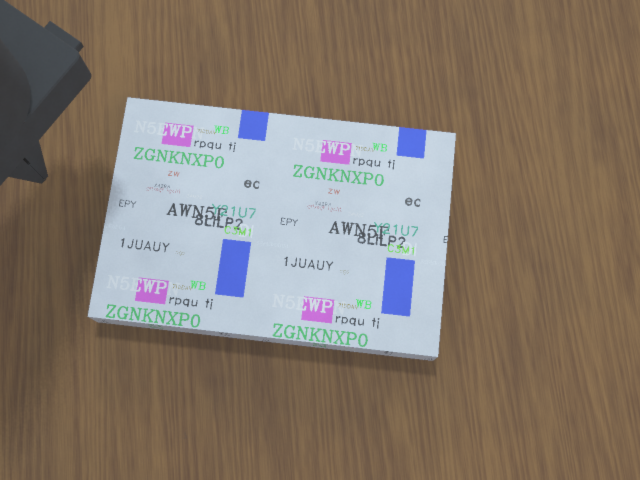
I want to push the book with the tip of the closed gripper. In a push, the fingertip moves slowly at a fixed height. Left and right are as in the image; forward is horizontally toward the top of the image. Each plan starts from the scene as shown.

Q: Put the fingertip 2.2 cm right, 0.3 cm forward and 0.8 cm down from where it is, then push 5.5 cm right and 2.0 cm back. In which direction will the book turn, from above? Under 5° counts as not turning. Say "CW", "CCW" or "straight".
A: straight

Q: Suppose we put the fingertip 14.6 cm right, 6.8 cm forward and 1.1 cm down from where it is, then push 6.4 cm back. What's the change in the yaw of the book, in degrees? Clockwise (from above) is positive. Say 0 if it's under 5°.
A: 0

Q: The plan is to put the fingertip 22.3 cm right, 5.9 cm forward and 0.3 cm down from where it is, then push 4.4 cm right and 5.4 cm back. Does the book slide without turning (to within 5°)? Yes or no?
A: No

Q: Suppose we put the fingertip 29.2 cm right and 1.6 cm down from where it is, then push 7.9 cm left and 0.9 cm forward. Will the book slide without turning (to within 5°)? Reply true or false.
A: false

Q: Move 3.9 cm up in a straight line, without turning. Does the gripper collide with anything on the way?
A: No

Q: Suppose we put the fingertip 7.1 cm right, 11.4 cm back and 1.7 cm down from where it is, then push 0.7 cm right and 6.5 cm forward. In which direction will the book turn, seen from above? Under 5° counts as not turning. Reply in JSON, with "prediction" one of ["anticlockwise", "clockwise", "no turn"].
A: {"prediction": "clockwise"}

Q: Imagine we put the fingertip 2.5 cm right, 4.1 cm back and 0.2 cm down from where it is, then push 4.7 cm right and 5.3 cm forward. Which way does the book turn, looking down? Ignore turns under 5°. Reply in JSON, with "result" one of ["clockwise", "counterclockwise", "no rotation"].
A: {"result": "clockwise"}

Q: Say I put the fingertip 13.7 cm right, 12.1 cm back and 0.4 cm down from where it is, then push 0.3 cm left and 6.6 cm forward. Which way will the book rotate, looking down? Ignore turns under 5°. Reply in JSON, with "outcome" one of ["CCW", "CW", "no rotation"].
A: {"outcome": "CW"}

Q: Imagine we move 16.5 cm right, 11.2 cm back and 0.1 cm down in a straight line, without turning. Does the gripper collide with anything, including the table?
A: Yes.

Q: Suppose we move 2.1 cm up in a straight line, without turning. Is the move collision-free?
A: Yes.

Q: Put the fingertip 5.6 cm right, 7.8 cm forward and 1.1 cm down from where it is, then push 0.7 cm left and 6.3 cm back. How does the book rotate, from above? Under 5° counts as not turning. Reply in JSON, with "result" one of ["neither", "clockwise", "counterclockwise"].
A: {"result": "counterclockwise"}

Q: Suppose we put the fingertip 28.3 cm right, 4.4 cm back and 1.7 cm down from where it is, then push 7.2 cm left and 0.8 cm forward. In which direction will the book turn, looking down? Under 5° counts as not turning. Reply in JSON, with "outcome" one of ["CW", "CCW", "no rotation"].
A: {"outcome": "no rotation"}
